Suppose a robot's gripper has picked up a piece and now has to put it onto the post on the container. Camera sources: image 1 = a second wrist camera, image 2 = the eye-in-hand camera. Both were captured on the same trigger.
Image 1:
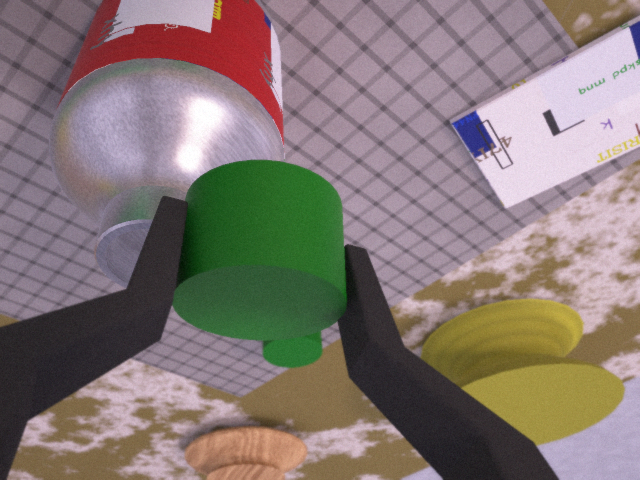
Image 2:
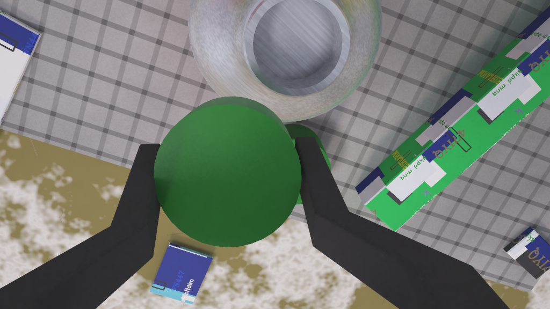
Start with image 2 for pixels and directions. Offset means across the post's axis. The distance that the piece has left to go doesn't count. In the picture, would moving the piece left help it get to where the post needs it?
No

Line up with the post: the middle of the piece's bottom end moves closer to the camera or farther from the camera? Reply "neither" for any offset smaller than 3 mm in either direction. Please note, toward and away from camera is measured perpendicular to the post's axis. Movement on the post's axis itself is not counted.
closer

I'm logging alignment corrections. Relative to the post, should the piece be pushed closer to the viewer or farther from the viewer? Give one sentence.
It should be pushed closer to the viewer.

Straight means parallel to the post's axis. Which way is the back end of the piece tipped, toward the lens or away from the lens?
Toward the lens
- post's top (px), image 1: [155, 261]
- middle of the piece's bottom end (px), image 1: [264, 209]
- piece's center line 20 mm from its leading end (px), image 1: [260, 297]
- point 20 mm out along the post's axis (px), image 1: [143, 335]
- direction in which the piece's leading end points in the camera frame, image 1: [-0.01, -0.85, 0.53]
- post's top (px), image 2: [297, 44]
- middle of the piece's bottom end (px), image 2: [232, 156]
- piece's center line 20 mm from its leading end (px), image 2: [228, 175]
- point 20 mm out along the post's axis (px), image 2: [308, 59]
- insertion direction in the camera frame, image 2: [-0.06, -0.37, 0.93]
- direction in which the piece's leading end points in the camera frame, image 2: [-0.04, -0.20, 0.98]
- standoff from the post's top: 3.8 mm
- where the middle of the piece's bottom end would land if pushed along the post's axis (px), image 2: [233, 151]
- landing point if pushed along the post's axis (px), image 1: [264, 196]
